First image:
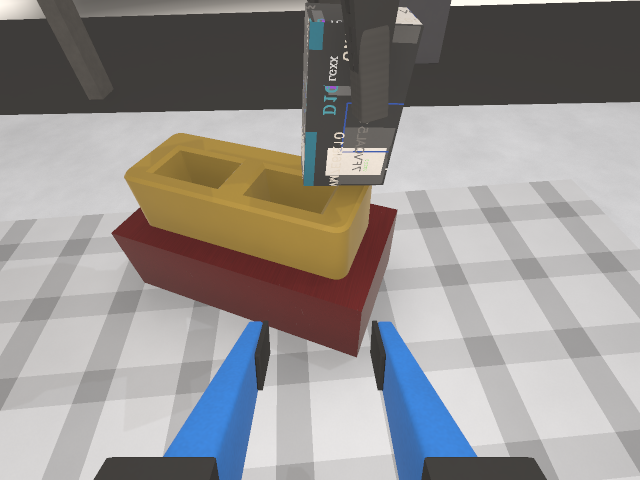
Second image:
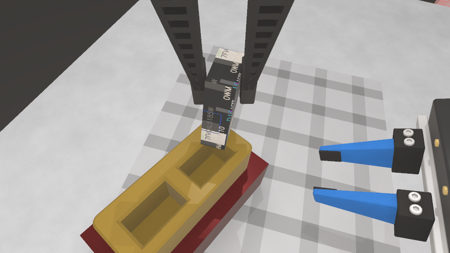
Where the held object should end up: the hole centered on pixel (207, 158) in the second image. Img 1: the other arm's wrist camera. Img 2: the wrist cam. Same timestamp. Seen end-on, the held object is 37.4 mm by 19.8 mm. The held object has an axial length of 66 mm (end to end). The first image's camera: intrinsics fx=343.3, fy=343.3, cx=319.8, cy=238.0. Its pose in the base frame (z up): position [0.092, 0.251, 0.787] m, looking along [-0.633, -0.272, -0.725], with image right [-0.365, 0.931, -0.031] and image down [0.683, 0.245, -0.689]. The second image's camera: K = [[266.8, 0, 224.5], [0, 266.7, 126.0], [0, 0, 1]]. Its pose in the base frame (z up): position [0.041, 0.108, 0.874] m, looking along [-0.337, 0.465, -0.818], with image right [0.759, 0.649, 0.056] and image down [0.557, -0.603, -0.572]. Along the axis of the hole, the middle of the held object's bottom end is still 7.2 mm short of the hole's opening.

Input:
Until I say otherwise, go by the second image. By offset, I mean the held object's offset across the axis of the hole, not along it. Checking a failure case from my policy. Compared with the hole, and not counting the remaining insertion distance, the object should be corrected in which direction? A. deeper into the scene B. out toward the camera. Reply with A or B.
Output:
B
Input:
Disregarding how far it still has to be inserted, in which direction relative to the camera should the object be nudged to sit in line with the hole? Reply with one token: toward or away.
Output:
toward
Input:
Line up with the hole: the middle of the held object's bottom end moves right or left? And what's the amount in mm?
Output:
8 mm left
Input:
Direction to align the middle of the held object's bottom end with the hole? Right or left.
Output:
Left
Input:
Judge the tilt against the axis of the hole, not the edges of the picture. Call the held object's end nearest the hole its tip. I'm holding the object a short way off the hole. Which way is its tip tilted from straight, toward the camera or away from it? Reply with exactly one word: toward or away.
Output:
toward
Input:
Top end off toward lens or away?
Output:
away
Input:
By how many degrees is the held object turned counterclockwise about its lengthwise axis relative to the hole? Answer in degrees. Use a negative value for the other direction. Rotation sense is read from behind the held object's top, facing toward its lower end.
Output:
27
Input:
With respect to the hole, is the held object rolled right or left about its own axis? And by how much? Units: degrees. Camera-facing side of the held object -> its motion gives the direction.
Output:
27° right
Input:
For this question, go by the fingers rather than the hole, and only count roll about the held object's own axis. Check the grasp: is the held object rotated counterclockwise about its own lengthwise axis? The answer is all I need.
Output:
No
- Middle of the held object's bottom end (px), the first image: [340, 172]
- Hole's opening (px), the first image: [290, 186]
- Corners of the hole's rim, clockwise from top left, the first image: [264, 165], [337, 180], [320, 210], [241, 191]
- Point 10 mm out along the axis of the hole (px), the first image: [288, 169]
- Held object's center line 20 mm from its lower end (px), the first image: [345, 135]
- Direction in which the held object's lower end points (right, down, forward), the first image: [-0.07, 0.67, 0.74]
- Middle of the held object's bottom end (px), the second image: [218, 129]
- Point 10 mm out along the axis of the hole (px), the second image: [207, 152]
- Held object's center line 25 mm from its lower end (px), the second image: [221, 109]
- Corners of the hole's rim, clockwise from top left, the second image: [178, 166], [213, 134], [235, 150], [200, 185]
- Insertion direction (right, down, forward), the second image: [-0.06, 0.57, 0.82]
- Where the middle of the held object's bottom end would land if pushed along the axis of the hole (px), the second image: [217, 134]
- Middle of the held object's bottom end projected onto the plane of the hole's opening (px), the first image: [340, 184]
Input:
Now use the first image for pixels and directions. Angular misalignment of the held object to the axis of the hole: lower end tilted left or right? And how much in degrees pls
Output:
5° left
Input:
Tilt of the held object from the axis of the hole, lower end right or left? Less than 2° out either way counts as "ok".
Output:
Left
